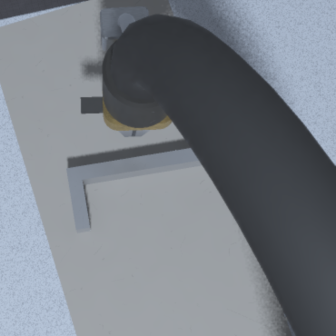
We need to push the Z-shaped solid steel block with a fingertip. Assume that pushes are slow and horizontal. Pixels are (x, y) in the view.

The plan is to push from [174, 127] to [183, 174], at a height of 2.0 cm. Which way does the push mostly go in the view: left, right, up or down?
down

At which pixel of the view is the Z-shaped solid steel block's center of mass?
[142, 165]

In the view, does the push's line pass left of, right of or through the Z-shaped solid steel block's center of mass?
Right of it

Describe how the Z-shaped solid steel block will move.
It slides, and turns clockwise by about 15° (seen from above).
